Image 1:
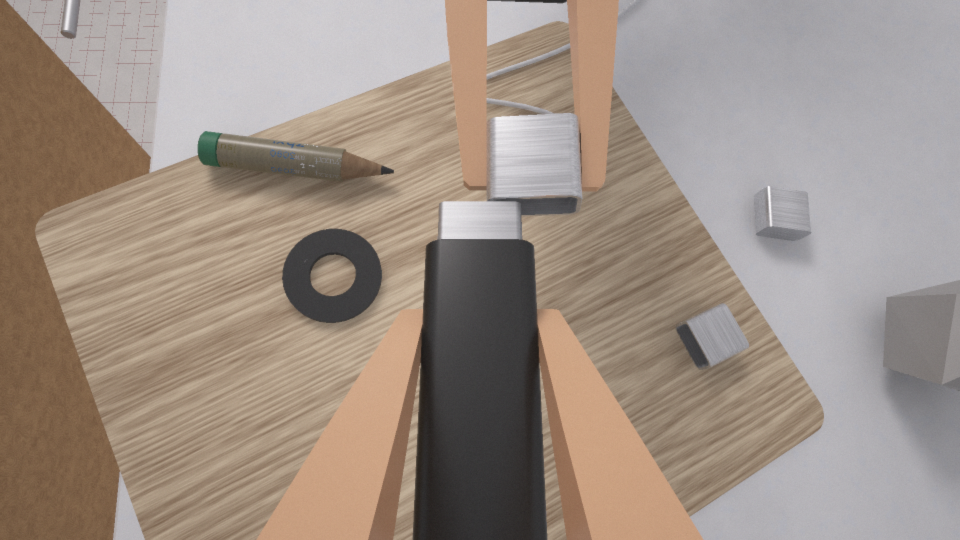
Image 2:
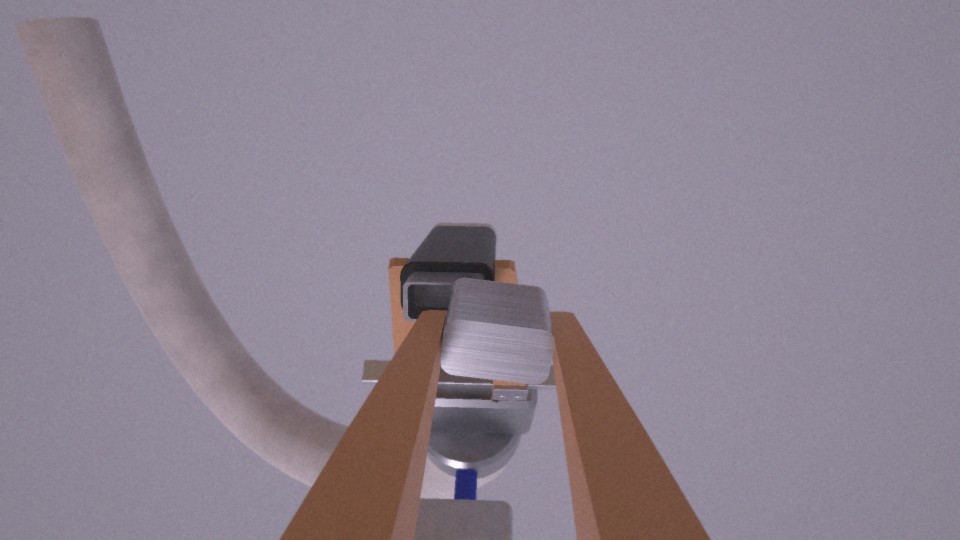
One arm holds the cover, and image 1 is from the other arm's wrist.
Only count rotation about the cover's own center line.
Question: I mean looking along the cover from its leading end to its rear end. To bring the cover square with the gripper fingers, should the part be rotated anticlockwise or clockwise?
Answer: Clockwise
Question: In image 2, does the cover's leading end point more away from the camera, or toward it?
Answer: Away
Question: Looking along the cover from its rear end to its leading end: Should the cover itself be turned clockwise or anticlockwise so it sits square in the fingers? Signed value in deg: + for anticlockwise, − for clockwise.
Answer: 7
